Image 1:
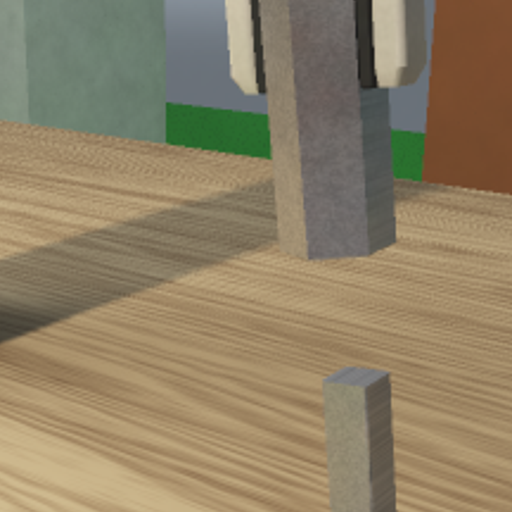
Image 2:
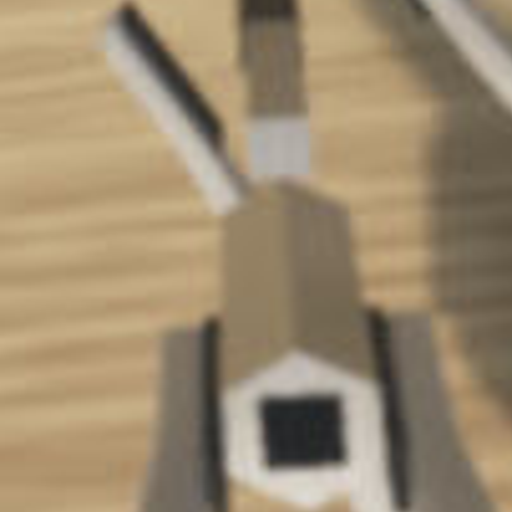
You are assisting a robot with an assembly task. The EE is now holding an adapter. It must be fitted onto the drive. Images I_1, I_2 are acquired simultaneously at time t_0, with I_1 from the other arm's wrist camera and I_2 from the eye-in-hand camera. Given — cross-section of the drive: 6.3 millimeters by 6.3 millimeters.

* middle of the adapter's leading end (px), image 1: (338, 248)
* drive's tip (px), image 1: (356, 376)
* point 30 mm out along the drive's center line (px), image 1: (342, 127)
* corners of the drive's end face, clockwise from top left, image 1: (320, 380), (346, 366), (391, 371), (365, 387)
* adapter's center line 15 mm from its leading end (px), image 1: (329, 118)
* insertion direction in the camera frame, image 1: [0.08, 0.96, 0.27]
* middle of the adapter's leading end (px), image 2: (286, 241)
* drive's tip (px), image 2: (280, 148)
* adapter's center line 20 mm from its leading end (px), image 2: (296, 353)
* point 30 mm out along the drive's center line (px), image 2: (293, 289)
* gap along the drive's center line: 16.3 mm
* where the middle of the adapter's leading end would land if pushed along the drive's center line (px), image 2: (280, 168)
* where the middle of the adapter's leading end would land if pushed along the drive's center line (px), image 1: (345, 381)
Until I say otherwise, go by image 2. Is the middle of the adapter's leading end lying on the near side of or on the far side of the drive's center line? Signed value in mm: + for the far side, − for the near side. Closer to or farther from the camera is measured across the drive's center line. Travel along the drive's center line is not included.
2.2
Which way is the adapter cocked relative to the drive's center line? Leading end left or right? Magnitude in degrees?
right, 0.2 degrees
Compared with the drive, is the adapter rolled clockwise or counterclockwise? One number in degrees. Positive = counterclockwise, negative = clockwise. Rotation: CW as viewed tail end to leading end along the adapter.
1.5
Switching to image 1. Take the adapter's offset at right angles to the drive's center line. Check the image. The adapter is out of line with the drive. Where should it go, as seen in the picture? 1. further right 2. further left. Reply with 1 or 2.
1
